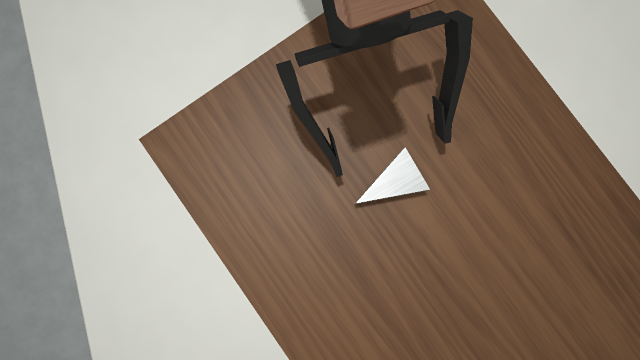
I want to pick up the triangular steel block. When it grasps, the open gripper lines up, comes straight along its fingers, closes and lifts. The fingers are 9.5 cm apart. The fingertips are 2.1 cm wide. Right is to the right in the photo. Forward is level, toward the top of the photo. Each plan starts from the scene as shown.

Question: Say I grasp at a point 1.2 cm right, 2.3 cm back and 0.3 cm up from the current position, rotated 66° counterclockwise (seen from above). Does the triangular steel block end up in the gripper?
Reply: No.

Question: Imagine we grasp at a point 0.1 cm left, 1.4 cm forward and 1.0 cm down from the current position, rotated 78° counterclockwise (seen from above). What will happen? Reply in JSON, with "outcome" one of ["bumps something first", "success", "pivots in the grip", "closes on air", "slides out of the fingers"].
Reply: {"outcome": "bumps something first"}

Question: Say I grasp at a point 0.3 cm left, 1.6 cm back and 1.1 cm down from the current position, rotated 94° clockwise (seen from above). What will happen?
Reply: It's held firmly, and lifts cleanly.

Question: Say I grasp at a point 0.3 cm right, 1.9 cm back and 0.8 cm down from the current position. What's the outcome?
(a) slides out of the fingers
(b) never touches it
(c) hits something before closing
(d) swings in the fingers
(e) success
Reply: a

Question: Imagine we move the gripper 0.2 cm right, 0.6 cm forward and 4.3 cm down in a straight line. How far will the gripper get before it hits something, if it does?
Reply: About 1.8 cm

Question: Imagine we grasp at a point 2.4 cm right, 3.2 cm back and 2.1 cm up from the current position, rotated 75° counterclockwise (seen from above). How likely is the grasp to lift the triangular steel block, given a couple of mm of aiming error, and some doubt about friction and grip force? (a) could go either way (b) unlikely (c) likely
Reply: b

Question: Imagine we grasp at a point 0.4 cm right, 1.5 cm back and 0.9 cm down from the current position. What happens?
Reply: It slips out of the fingers as they lift.

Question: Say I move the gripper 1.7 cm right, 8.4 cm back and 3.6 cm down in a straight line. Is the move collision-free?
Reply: No.

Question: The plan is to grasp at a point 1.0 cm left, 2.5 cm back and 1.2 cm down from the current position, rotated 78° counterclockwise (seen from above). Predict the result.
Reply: It's held firmly, and lifts cleanly.

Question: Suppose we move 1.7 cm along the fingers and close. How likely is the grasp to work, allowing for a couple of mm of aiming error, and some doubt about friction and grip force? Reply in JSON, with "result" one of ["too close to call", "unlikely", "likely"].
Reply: {"result": "too close to call"}
